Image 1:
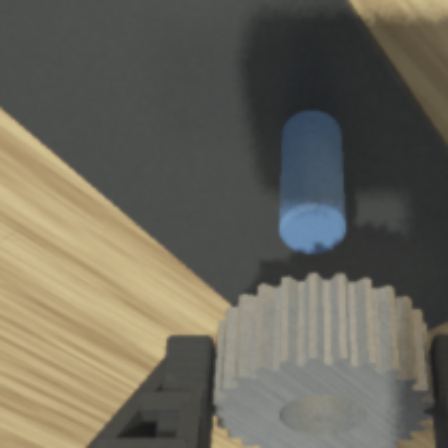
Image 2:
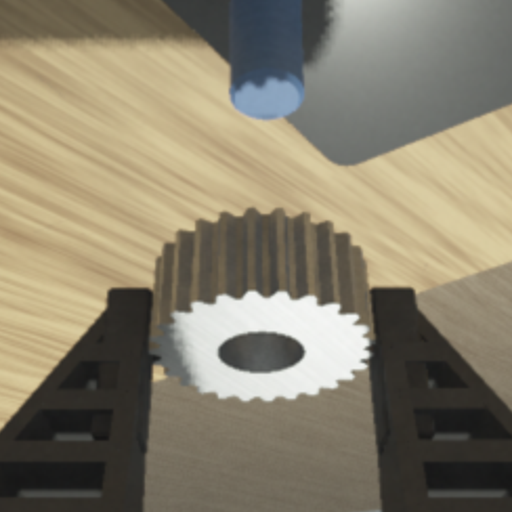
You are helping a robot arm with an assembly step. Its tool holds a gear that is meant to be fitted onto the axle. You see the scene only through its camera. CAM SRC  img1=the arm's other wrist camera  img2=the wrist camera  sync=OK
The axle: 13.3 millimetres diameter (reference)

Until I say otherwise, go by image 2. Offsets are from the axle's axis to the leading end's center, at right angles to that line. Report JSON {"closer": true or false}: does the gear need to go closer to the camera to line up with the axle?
{"closer": true}
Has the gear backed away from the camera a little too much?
Yes
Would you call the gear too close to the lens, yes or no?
No
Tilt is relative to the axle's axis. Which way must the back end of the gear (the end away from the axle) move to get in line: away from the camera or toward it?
Away from the camera
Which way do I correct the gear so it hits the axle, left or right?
right
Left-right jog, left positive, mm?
-1 mm
